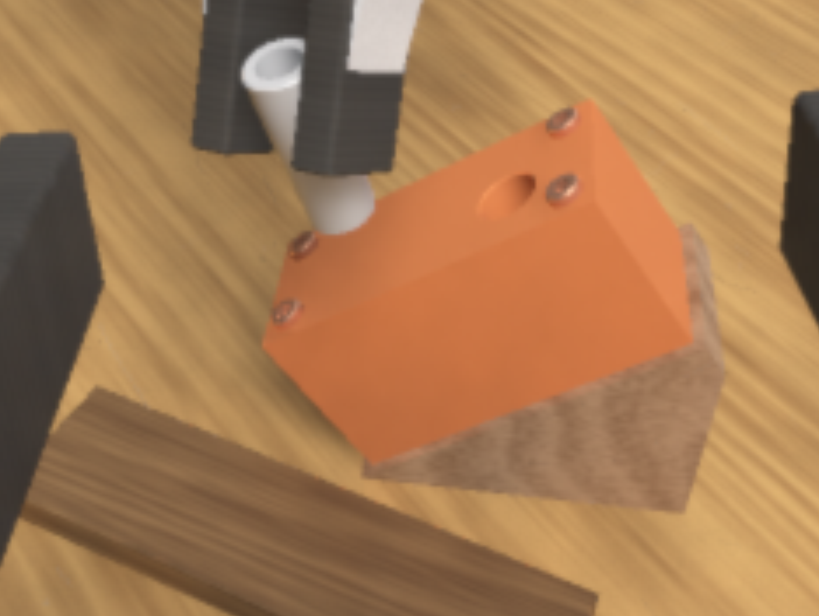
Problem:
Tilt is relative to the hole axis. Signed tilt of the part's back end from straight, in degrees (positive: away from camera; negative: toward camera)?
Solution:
-16°

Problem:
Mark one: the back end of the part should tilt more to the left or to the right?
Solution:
left

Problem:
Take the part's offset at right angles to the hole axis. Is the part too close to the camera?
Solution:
Yes.

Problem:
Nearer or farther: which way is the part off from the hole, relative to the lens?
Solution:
Nearer

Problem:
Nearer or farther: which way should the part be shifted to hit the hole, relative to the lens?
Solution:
Farther

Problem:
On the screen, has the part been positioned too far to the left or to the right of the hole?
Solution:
It has been positioned too far to the left.

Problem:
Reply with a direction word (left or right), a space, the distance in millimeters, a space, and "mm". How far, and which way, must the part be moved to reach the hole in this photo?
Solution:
right 23.4 mm
